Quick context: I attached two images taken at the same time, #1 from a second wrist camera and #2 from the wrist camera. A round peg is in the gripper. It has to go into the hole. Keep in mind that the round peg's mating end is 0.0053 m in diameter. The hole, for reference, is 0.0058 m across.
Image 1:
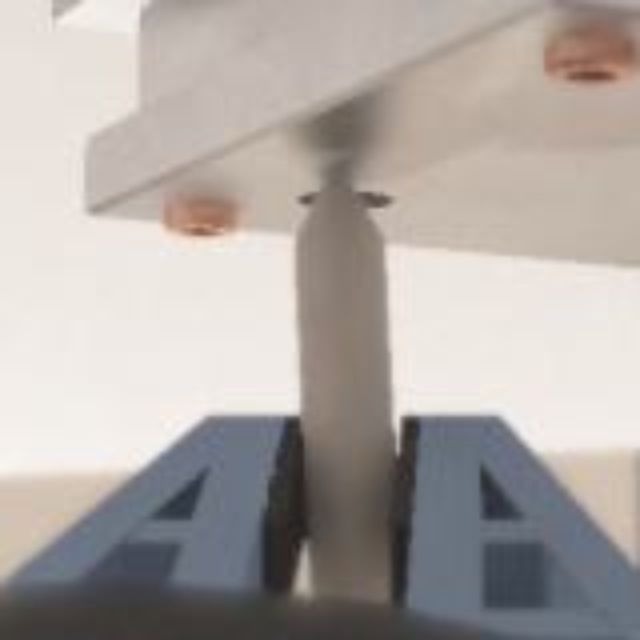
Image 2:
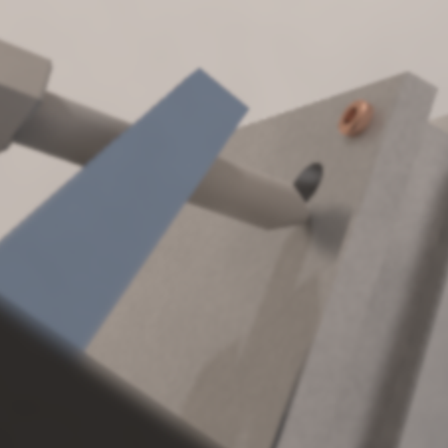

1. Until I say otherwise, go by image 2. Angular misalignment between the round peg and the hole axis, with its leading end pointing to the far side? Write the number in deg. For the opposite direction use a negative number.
-2
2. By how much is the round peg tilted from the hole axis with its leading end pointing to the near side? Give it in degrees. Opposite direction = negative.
2
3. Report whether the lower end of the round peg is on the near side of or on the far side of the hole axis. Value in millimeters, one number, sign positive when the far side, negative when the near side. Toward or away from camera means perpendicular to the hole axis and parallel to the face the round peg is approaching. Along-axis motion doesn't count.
-4.1
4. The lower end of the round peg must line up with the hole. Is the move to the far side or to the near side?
Far side
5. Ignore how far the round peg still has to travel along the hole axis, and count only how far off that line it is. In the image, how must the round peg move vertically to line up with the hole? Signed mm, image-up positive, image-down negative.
+3.0 mm
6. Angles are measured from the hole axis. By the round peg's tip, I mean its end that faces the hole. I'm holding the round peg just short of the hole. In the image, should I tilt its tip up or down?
Down
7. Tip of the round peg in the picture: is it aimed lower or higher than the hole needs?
higher
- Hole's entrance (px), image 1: [345, 200]
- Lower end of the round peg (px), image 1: [336, 187]
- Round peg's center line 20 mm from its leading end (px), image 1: [353, 533]
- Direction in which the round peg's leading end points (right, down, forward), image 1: [-0.05, -0.99, 0.15]
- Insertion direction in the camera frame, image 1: [0.00, -0.99, 0.15]
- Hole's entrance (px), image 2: [305, 185]
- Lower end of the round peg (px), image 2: [304, 216]
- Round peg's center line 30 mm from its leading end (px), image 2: [13, 110]
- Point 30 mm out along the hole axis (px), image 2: [35, 67]
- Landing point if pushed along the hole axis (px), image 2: [306, 217]
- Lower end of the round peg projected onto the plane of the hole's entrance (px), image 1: [336, 183]
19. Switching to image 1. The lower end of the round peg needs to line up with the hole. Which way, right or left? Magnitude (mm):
Right, 0.5 mm
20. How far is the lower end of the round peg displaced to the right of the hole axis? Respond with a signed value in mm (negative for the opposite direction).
-0.5
